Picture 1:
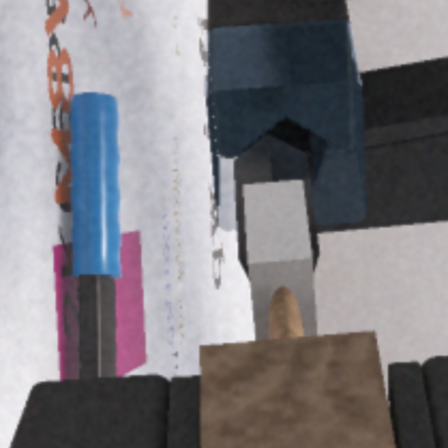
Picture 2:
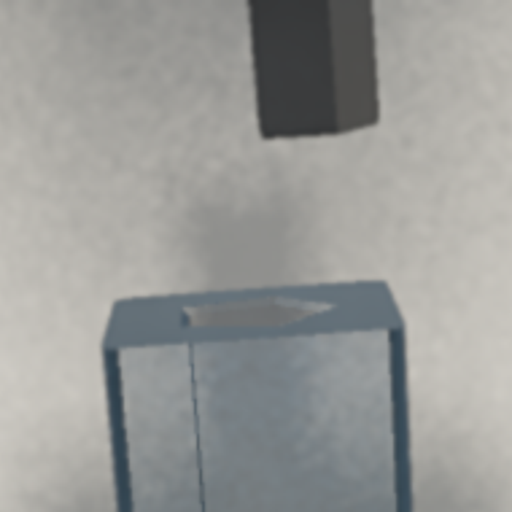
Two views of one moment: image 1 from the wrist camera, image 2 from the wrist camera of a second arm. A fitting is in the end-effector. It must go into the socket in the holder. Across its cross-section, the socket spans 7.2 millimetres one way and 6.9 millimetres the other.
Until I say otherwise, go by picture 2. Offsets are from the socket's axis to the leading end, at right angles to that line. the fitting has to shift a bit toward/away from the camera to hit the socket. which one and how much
toward, 1.6 mm
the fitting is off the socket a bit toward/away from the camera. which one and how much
away, 1.6 mm
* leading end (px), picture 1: (270, 166)
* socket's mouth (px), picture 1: (288, 158)
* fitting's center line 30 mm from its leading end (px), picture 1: (290, 376)
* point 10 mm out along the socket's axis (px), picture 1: (292, 212)
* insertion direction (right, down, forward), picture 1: [-0.01, -0.54, 0.84]
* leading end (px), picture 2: (313, 130)
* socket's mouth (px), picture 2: (251, 312)
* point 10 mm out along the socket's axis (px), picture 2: (237, 99)
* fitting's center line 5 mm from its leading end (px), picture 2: (305, 22)
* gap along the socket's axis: 8.2 mm
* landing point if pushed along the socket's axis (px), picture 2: (322, 301)
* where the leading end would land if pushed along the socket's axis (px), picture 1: (268, 123)
